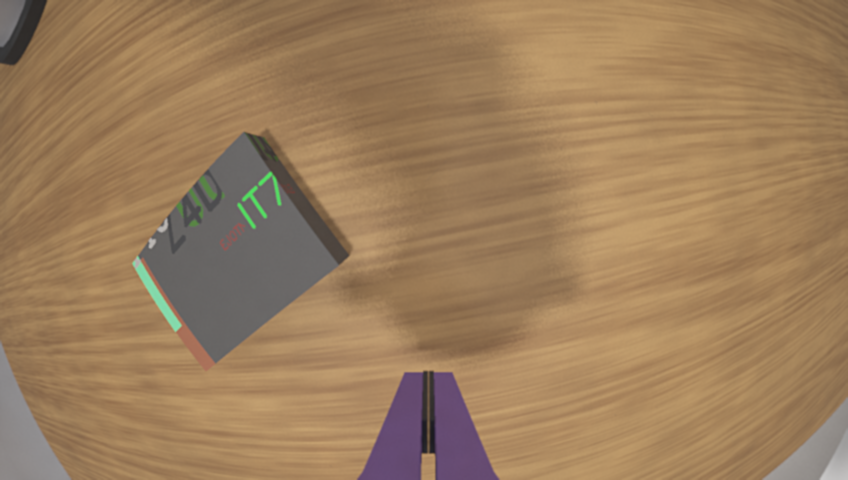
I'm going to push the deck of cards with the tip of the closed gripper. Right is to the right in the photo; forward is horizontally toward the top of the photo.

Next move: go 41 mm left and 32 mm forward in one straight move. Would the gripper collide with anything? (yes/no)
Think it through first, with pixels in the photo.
Path of the gripper's tip: [428, 386] to [302, 295]
Height above the table: 29 mm to 29 mm
Nothing is in the way.
Answer: no
